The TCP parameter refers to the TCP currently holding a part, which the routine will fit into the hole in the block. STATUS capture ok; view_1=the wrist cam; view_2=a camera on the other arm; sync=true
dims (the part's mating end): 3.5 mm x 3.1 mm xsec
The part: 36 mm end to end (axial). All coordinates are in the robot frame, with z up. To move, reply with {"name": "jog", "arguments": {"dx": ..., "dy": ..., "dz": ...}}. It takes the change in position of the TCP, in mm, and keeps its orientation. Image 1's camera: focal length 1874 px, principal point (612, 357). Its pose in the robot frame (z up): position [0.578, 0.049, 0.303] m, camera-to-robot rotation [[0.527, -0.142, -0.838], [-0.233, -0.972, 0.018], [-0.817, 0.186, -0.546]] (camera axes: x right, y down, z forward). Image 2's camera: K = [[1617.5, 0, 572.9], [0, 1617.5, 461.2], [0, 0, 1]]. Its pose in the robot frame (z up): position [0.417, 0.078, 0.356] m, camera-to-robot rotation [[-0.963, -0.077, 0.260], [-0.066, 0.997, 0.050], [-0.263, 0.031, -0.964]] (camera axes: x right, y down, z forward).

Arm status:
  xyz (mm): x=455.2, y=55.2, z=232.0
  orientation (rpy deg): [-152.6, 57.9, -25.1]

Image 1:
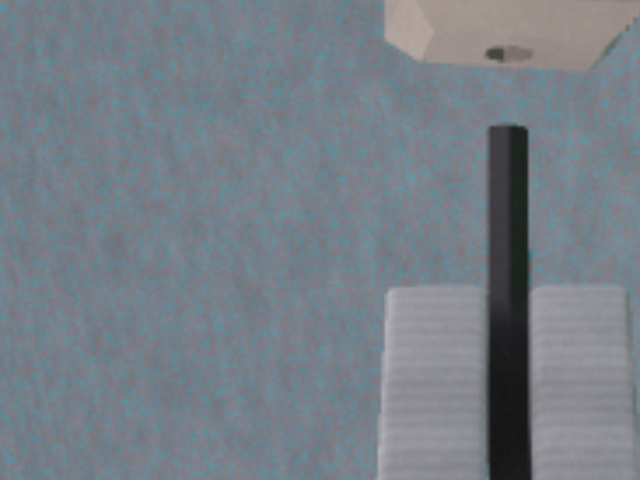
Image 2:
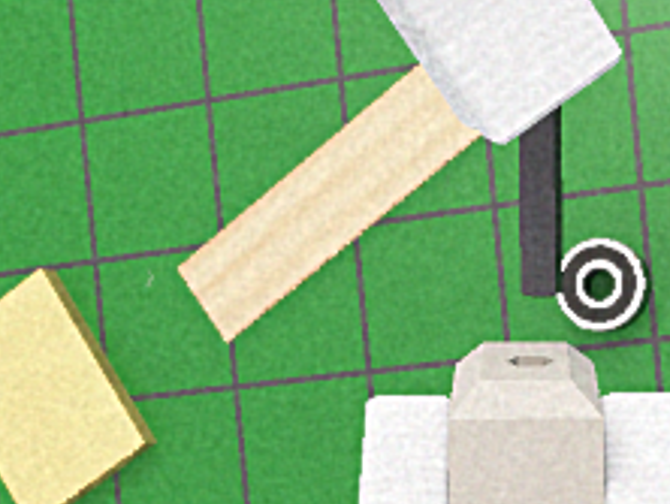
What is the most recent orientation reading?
[-152.6, 57.9, -25.1]
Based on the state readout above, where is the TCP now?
x=455.2, y=55.2, z=232.0
